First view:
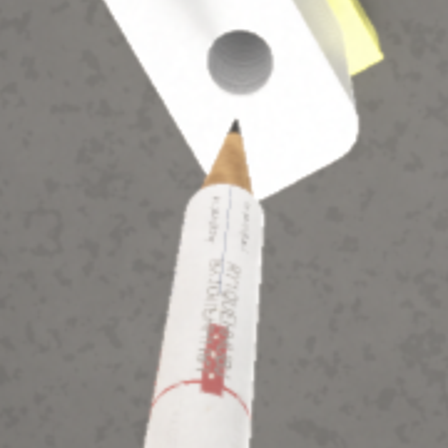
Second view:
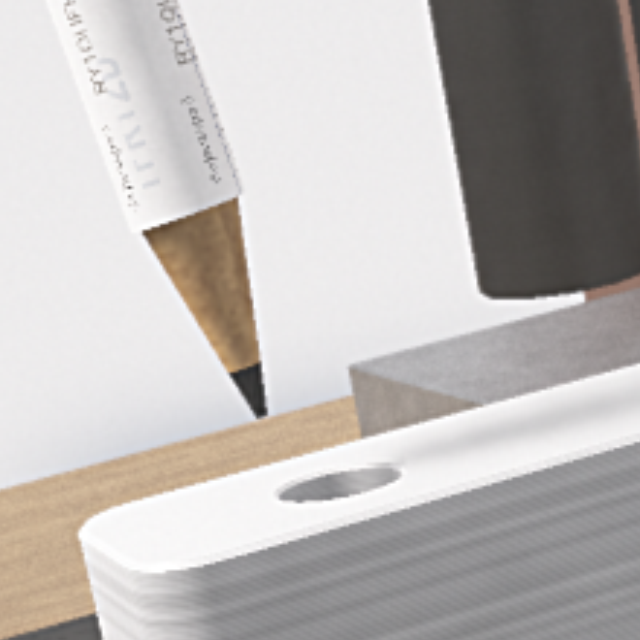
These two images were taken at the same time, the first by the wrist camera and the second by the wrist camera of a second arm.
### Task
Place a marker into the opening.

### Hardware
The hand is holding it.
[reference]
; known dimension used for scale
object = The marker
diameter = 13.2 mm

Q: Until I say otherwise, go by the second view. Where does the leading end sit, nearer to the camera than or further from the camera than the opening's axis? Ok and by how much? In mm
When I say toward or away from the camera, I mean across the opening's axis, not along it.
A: 2 mm further
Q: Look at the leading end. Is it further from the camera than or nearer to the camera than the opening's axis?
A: Further
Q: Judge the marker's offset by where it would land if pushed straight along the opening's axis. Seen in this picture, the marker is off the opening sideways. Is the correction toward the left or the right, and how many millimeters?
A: Toward the right, 7 mm
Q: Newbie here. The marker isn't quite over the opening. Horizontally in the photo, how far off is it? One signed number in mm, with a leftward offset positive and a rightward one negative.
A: +7 mm
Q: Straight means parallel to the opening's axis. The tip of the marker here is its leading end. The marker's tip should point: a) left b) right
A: a
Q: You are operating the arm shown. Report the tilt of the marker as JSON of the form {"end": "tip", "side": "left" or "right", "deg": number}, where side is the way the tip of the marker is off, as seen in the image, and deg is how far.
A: {"end": "tip", "side": "right", "deg": 8}
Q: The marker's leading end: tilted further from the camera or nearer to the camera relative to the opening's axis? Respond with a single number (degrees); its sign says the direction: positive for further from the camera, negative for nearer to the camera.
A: -3
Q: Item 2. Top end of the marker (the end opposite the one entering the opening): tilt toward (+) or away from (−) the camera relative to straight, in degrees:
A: -3°
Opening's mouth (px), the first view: (240, 63)
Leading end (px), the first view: (236, 120)
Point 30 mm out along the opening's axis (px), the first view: (230, 147)
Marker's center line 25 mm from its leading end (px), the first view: (223, 223)
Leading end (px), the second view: (262, 416)
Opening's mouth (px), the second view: (339, 482)
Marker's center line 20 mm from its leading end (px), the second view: (200, 245)
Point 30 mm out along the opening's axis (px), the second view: (288, 216)
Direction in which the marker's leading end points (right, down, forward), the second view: [0.33, 0.92, 0.22]
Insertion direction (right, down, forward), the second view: [0.18, 0.94, 0.27]
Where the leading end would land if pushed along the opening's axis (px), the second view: (277, 491)
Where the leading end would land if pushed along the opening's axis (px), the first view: (238, 97)
